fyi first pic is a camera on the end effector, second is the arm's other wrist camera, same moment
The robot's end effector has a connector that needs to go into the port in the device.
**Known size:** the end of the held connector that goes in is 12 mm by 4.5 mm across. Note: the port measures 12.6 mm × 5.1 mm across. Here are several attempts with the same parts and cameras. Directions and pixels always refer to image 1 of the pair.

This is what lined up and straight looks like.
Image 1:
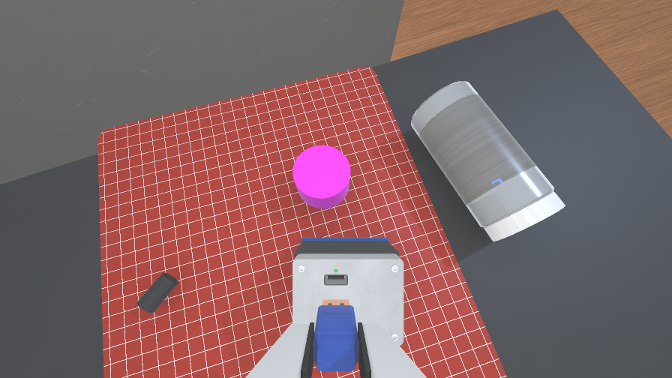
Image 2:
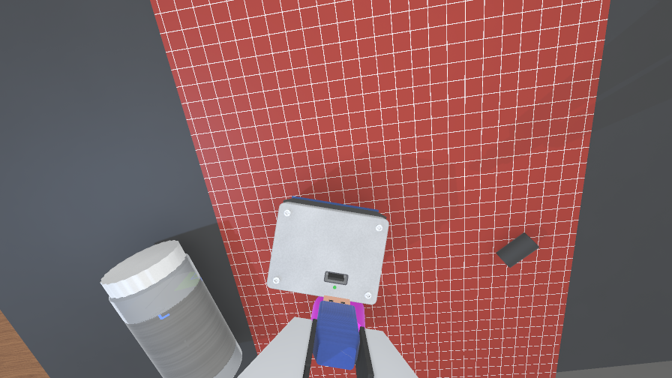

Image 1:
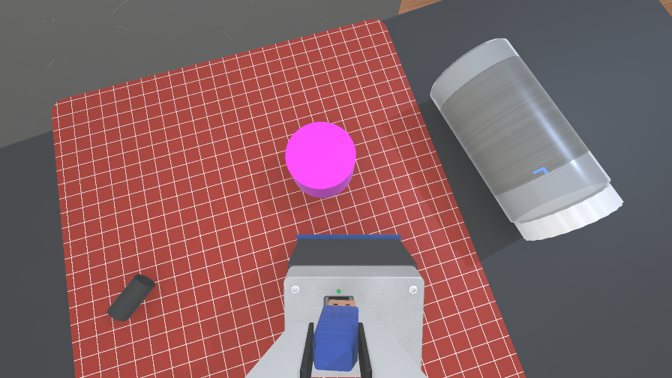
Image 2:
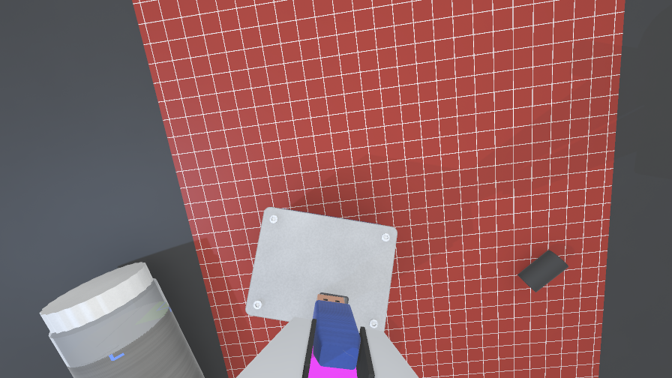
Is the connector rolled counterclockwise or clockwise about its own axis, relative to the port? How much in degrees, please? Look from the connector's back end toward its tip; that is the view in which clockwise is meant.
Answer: 0 deg
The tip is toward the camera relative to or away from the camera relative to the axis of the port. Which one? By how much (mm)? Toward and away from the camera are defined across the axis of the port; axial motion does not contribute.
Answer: Away, 0.6 mm
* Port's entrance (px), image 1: (338,302)
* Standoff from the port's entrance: 1.4 mm

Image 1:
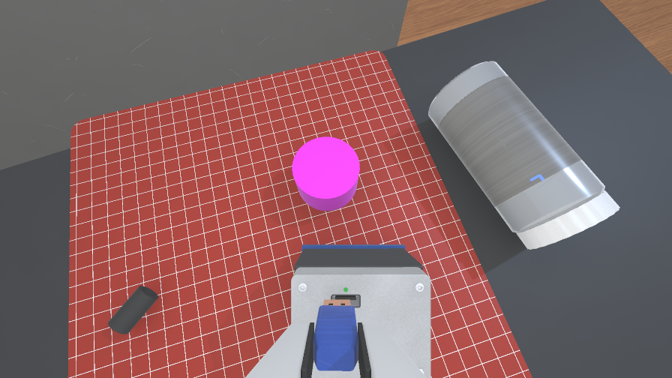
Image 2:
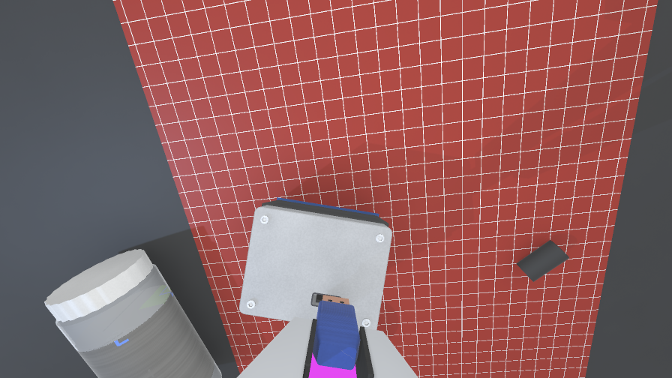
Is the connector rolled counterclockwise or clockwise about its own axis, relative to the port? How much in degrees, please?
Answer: 0 deg
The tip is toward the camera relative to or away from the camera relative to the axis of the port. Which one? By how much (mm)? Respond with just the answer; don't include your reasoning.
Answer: Away, 0.9 mm
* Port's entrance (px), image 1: (345,301)
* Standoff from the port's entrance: 1.3 mm
